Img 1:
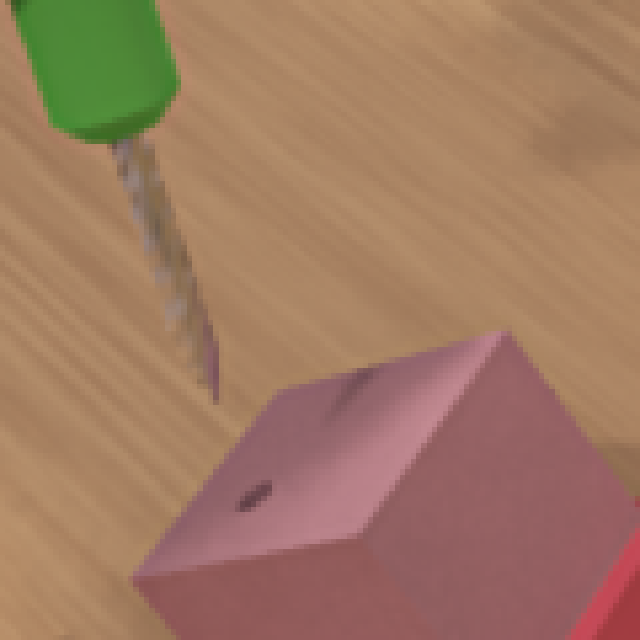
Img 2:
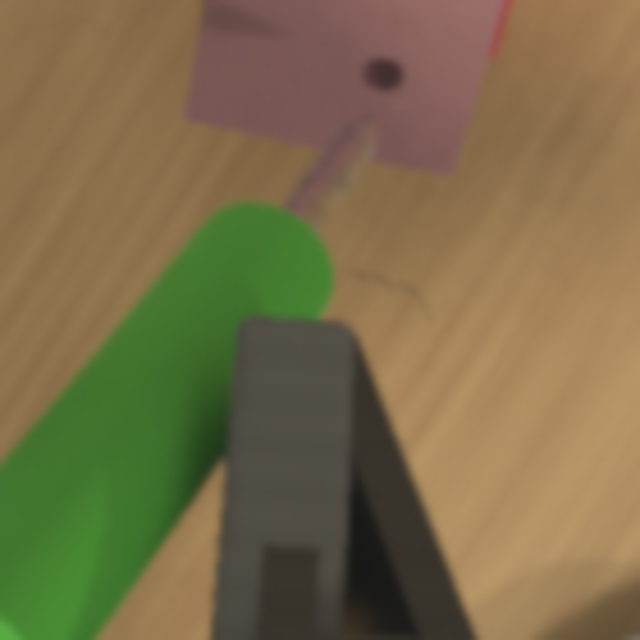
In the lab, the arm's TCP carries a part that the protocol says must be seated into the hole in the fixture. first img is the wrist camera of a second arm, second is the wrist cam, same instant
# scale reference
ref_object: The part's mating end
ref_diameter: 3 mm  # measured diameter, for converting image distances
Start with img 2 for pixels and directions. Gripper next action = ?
Swing the part's back end 13° right and 14° farther from the camera, pivoting on its tip. Move the part 3.3 mm farther from the camera. Then guide it straight in.
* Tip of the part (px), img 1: (216, 402)
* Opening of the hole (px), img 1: (255, 497)
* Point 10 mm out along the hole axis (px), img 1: (176, 398)
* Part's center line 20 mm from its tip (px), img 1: (132, 152)
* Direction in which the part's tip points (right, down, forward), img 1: [0.28, 0.90, 0.34]
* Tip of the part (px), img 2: (374, 116)
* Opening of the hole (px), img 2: (383, 74)
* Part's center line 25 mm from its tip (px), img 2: (256, 276)
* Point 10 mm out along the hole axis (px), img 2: (367, 160)
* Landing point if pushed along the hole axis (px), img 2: (387, 42)
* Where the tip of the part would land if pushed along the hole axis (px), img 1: (284, 488)
